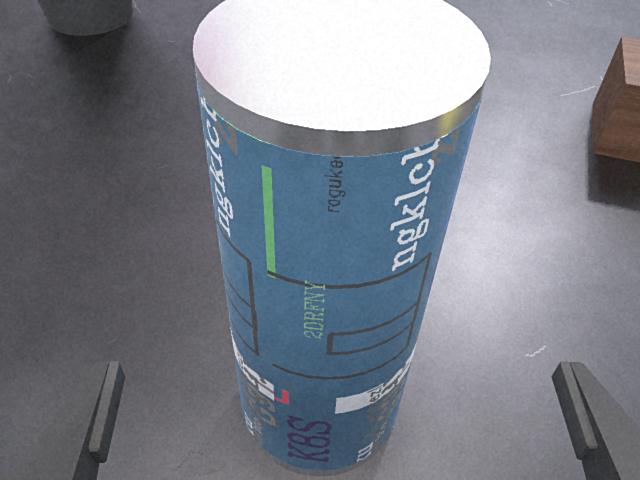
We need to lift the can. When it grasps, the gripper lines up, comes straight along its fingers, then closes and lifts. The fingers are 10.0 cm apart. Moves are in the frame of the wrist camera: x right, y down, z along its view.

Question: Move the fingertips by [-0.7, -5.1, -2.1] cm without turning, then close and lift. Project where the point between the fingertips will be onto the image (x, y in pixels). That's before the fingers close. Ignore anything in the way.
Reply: [311, 133]

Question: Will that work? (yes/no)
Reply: yes

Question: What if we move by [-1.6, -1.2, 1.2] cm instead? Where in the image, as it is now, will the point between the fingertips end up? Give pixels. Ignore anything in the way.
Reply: [275, 308]

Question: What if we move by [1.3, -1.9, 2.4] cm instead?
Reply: [384, 278]

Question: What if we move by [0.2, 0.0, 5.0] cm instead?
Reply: [341, 334]
